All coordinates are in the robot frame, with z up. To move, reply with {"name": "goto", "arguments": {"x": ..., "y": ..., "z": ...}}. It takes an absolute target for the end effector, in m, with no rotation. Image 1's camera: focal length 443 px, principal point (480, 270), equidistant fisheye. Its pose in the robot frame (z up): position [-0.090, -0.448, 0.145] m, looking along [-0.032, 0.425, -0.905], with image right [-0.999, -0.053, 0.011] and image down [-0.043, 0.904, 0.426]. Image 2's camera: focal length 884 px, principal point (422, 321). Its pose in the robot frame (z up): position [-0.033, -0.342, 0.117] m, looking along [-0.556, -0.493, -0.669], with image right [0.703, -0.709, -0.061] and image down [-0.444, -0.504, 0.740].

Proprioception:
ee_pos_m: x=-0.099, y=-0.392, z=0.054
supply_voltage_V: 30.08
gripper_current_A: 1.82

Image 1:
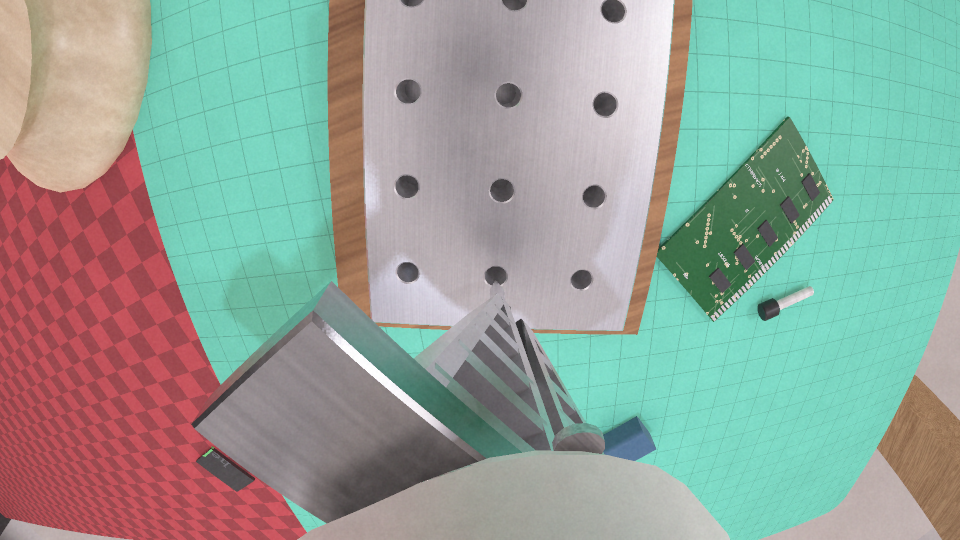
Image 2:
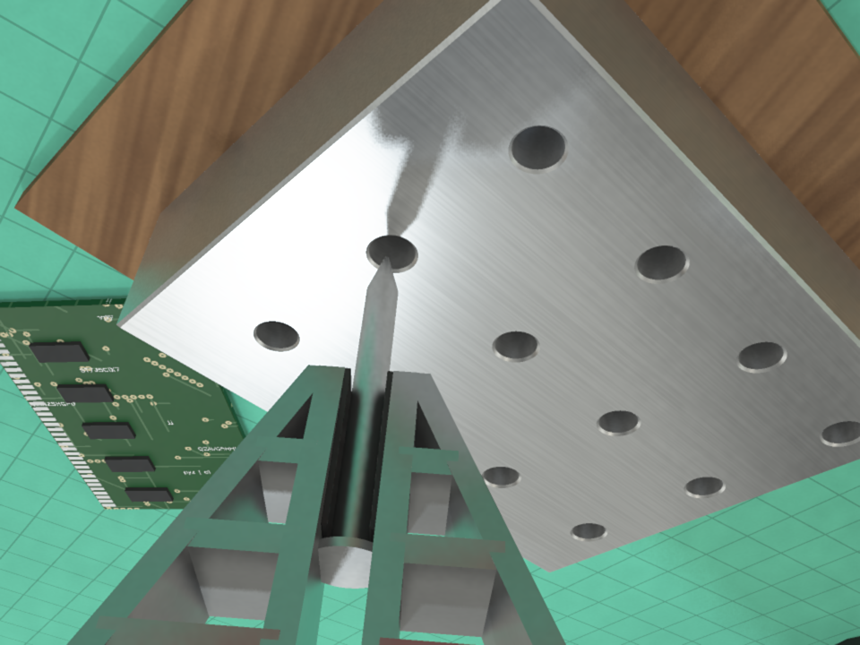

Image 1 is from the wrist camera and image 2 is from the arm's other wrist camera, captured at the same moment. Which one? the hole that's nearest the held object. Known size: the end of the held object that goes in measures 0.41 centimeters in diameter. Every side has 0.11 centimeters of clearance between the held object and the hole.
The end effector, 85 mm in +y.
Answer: {"name": "goto", "arguments": {"x": -0.099, "y": -0.307, "z": 0.054}}

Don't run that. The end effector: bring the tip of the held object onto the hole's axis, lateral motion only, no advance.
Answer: {"name": "goto", "arguments": {"x": -0.099, "y": -0.393, "z": 0.054}}
